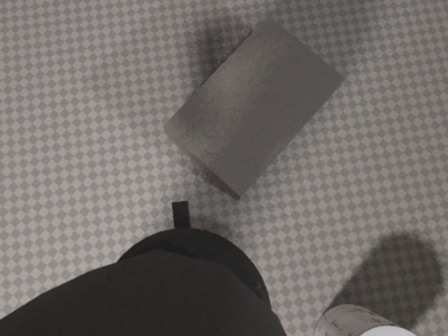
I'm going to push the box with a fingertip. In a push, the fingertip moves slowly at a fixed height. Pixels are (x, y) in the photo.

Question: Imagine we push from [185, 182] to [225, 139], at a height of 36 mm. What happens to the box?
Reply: It slides along with almost no turn.
